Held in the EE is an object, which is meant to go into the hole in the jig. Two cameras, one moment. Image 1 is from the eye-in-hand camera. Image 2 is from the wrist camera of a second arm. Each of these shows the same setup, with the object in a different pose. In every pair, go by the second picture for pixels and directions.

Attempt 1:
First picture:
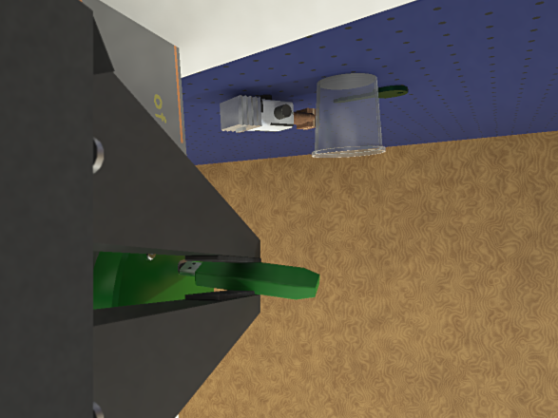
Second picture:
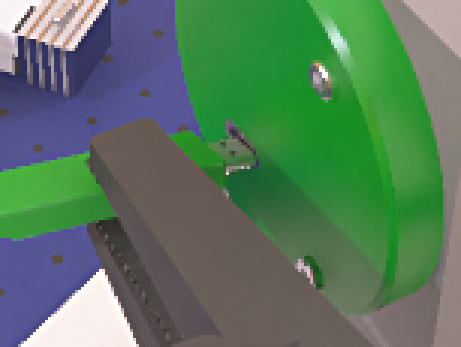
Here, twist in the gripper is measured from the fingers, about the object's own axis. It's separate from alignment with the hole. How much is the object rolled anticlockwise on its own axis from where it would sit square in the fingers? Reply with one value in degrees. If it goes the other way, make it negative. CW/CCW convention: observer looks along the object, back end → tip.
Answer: 26

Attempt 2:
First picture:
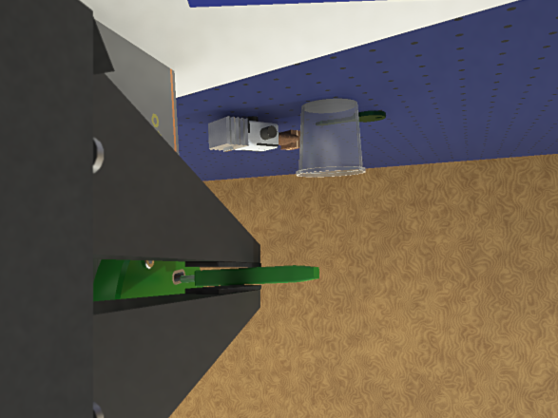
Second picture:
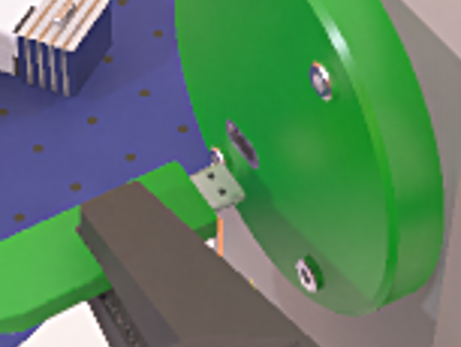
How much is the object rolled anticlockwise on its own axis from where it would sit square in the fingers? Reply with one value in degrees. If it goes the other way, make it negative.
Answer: 0

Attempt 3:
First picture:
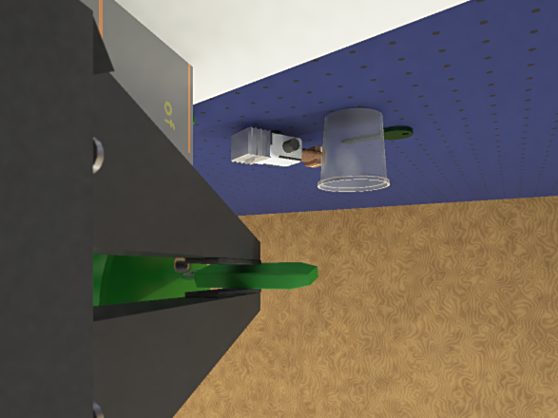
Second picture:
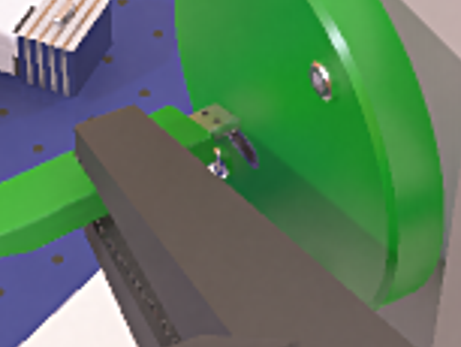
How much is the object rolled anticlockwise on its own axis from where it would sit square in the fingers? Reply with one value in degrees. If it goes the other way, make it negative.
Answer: 16

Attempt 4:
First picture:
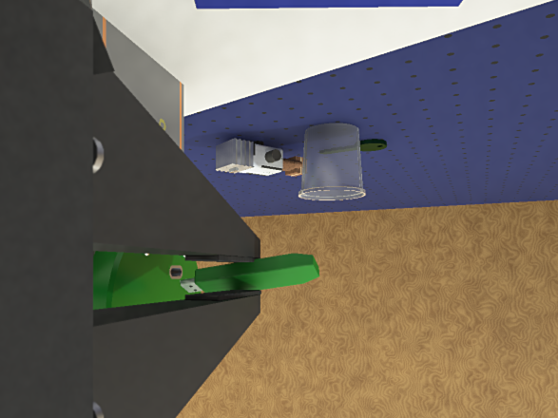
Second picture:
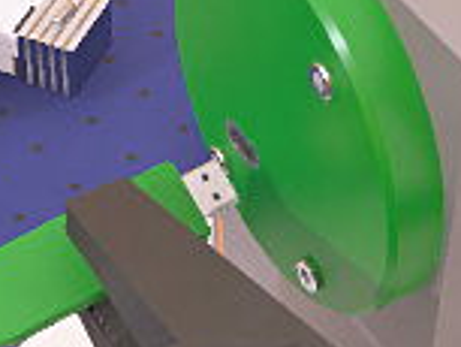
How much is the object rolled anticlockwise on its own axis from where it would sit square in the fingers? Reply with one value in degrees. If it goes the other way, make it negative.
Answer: -25
